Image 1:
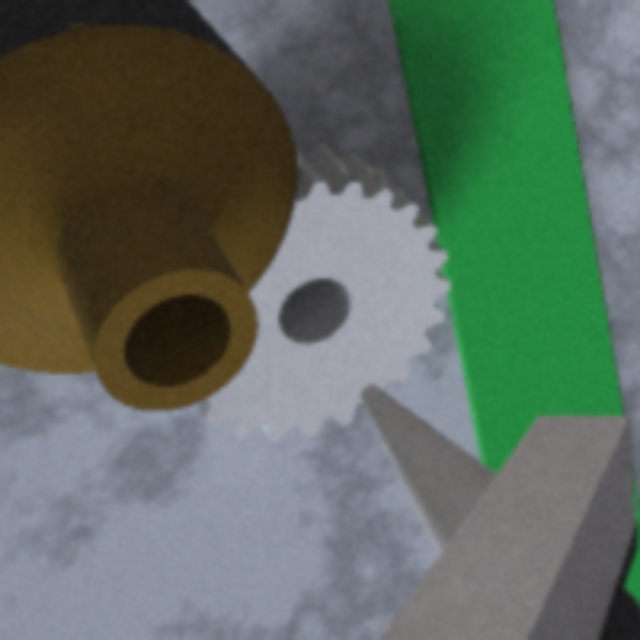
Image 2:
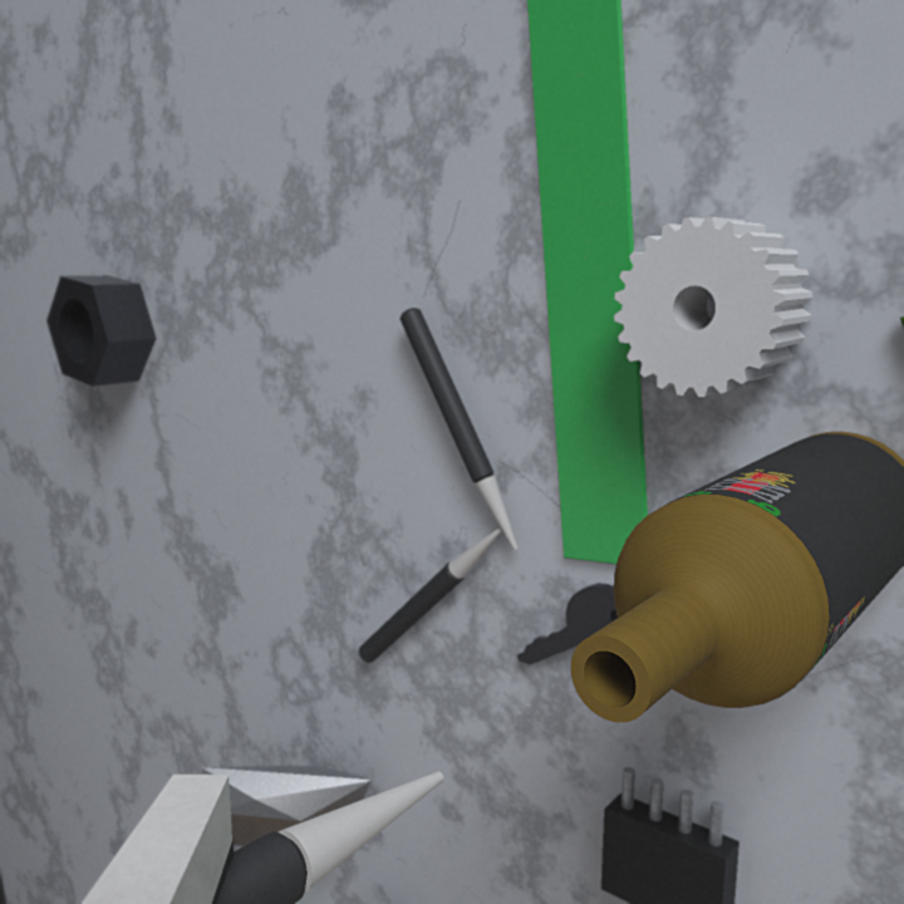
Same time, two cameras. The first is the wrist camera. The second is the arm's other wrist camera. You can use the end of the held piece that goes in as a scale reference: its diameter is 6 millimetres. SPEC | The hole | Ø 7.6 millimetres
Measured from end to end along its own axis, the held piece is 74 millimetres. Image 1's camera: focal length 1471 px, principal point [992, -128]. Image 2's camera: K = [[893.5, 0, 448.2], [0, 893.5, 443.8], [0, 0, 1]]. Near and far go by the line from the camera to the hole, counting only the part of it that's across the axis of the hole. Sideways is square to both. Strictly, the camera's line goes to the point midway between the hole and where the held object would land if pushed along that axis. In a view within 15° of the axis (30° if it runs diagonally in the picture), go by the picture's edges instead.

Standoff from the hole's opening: 25.1 mm
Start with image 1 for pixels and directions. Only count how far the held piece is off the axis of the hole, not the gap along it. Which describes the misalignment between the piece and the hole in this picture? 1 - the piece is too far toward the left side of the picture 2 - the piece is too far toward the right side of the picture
2
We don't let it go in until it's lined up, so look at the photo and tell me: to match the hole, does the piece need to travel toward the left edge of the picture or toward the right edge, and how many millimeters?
Toward the left edge, 8.7 mm
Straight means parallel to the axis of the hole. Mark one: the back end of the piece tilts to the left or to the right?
right
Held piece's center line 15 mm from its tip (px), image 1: [459, 499]
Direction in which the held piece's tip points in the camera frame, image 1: [-0.67, -0.18, 0.72]
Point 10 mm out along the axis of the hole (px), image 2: [569, 709]
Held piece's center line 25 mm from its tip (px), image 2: [256, 882]
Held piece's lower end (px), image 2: [439, 776]
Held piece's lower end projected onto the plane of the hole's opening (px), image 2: [557, 693]
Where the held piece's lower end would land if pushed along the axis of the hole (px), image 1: [277, 260]
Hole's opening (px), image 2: [609, 679]
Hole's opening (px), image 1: [178, 340]
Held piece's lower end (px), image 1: [369, 392]
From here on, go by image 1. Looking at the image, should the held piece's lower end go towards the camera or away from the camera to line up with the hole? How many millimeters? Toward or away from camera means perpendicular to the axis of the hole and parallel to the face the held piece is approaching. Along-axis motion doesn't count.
Away, 1.8 mm
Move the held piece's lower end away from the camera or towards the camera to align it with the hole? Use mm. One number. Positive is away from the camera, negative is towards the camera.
1.8
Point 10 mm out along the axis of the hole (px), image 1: [205, 395]
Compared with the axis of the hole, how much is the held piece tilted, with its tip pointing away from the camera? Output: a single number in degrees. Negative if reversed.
-3
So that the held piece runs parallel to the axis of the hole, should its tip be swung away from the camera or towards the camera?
Away
